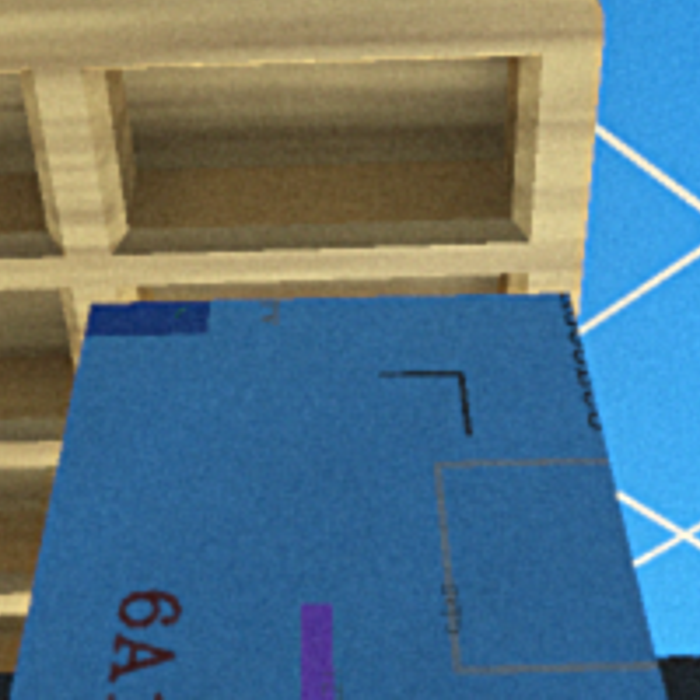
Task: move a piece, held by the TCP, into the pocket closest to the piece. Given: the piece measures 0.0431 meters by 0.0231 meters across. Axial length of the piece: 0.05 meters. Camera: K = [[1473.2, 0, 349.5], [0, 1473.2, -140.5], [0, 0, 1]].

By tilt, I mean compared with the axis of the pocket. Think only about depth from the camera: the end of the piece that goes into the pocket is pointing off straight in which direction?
Away from the camera

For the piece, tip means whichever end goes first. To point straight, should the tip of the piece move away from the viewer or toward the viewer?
toward

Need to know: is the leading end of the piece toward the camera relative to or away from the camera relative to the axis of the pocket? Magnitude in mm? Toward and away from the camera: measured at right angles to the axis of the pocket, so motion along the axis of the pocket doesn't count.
away, 1.6 mm

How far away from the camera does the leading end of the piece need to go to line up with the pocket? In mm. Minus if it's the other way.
-1.6

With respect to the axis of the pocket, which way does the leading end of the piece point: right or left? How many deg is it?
0°
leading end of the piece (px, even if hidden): (332, 390)
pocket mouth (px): (316, 159)
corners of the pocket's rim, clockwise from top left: (101, 81), (522, 68), (513, 231), (125, 243)
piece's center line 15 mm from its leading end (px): (334, 521)
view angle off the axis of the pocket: 44°
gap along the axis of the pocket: 28.8 mm
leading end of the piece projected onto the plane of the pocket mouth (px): (329, 169)
